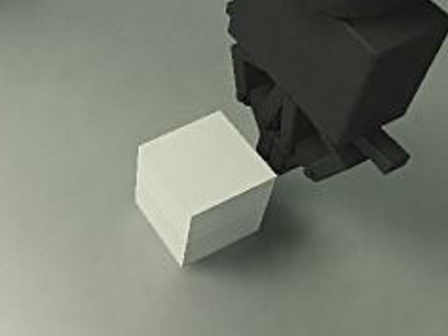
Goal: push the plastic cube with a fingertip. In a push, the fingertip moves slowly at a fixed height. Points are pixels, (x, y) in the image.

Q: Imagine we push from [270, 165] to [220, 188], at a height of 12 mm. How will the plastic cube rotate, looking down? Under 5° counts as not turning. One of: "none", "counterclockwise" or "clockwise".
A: none
